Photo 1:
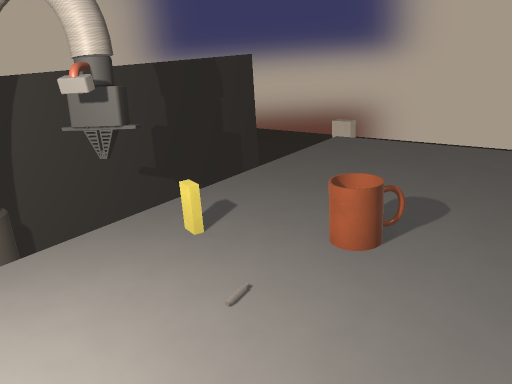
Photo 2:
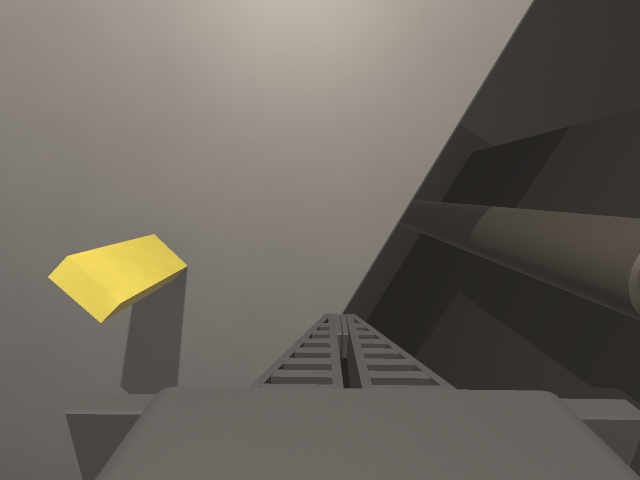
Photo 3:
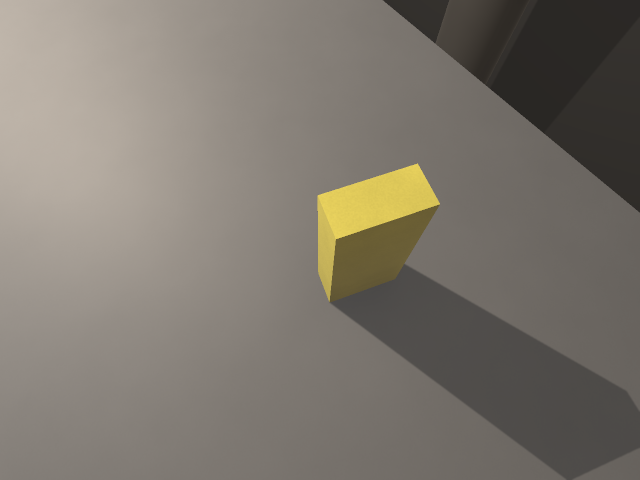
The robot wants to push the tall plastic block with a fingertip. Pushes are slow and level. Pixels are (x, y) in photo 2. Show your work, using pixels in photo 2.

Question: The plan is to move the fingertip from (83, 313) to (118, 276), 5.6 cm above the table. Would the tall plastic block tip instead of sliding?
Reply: Center of mass: (132, 270)
The push is 5.6 cm up, and the edge of the base is 0.9 cm past the center of mass.
Tipping takes table friction over about 0.2, and most tables have more.
Answer: Yes.
